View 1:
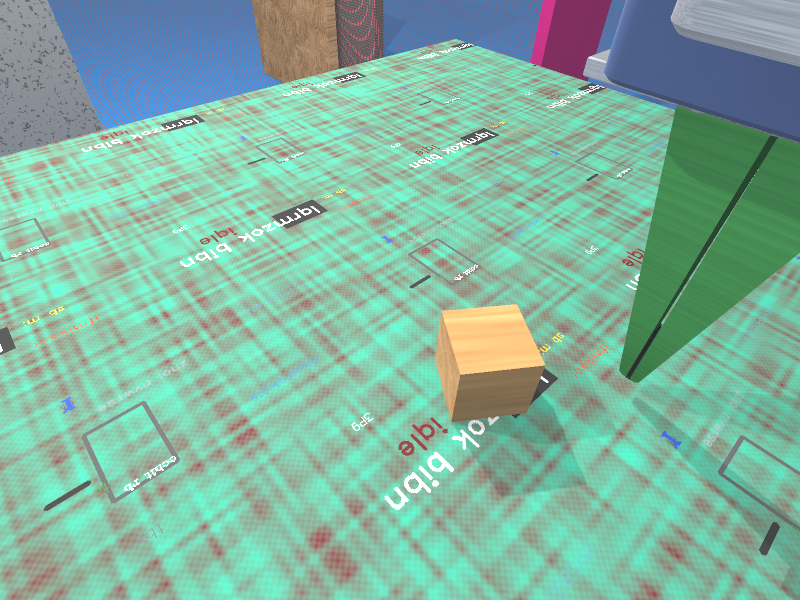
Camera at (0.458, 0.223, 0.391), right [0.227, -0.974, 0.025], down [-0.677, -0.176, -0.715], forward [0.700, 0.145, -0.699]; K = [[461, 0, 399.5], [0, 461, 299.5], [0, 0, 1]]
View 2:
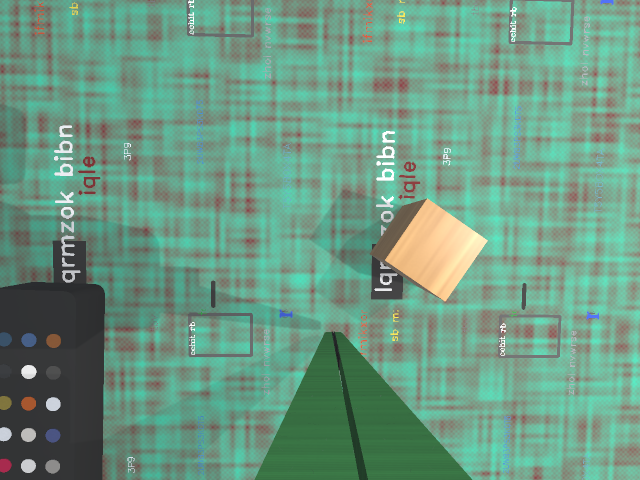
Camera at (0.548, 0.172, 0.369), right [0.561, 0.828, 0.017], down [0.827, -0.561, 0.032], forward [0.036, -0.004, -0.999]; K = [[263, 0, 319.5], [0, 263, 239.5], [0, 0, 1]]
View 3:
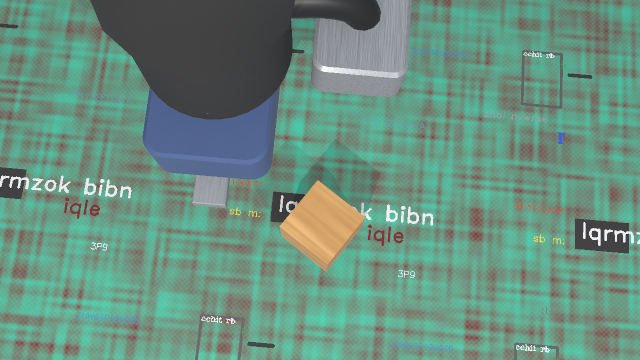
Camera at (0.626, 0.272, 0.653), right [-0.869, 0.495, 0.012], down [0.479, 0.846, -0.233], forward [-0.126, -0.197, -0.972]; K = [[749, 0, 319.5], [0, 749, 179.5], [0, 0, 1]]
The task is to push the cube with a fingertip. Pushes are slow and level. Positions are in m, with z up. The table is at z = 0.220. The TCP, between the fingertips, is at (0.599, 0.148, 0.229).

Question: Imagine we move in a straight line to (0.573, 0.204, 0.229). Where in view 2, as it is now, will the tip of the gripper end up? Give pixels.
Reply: (392, 237)

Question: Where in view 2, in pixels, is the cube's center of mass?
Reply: (421, 248)

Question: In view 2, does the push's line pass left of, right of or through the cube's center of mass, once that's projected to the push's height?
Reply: Left of it

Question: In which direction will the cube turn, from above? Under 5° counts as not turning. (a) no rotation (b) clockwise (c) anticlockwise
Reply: b
